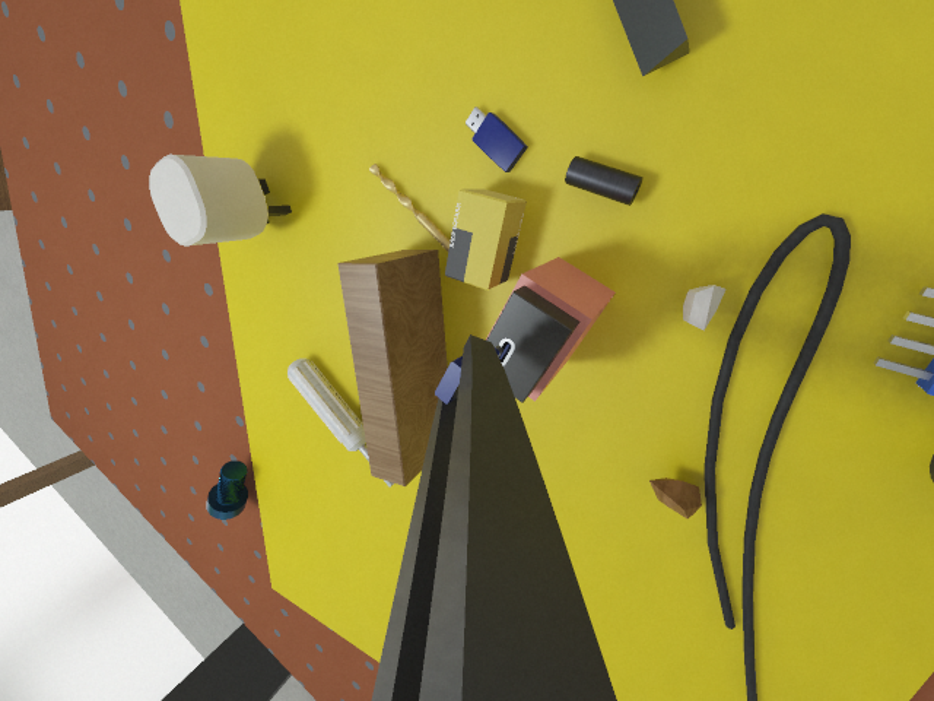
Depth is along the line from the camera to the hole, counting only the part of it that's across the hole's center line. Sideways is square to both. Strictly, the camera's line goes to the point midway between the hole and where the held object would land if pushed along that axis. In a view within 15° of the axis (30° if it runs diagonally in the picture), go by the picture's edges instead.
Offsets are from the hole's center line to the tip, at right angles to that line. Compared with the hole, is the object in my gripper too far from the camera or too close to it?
It's too close to the camera.
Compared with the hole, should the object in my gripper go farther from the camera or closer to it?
It should go farther from the camera.
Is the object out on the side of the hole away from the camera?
No
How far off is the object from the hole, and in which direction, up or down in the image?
0.8 mm up
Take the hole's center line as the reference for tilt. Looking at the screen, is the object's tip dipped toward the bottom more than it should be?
Yes
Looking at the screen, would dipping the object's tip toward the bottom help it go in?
No
